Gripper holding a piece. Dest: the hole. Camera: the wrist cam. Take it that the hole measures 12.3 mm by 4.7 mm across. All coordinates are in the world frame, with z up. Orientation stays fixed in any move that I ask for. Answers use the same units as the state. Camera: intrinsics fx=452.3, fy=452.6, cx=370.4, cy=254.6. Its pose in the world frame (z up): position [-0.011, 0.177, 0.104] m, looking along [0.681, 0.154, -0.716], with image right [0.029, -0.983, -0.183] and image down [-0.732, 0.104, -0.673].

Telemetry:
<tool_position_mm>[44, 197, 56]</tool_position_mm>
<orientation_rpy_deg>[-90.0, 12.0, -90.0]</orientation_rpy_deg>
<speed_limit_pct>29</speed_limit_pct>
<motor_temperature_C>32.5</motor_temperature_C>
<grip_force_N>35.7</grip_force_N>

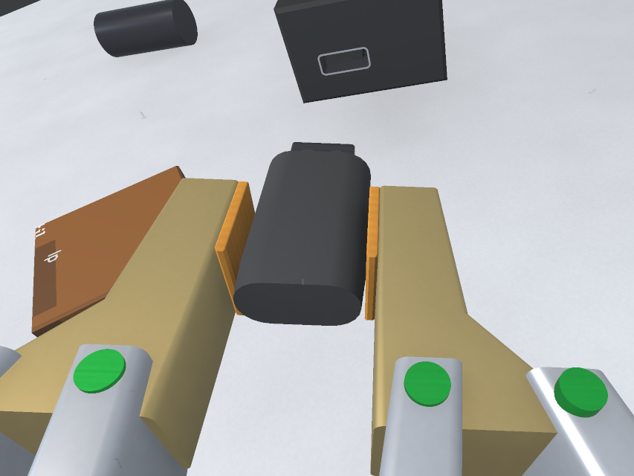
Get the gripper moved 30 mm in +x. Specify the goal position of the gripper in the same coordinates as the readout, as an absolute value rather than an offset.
[74, 197, 56]

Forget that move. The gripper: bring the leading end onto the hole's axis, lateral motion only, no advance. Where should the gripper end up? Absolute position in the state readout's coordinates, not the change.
[44, 196, 56]
